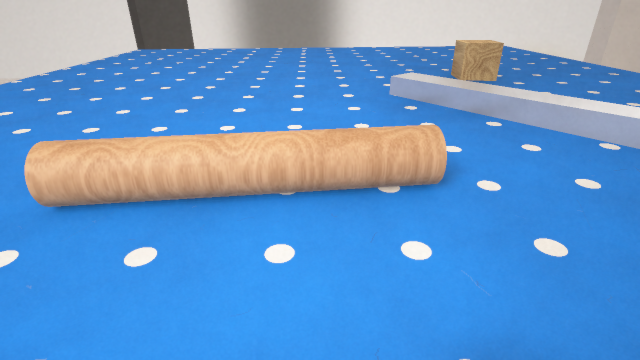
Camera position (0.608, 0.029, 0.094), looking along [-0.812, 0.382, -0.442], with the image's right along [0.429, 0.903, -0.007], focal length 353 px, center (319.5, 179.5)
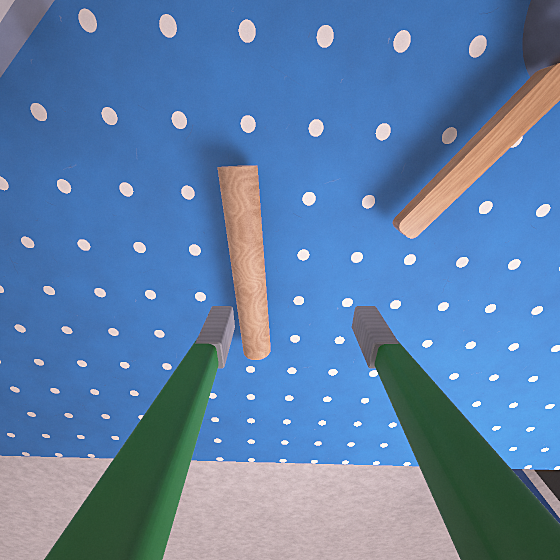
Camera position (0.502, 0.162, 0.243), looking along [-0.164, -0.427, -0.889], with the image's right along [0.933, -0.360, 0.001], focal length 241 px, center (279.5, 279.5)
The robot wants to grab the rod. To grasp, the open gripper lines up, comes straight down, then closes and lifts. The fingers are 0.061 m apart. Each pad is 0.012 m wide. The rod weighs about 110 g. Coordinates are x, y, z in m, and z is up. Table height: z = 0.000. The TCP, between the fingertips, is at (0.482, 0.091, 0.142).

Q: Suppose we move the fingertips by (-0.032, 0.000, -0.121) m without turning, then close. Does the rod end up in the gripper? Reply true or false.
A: true
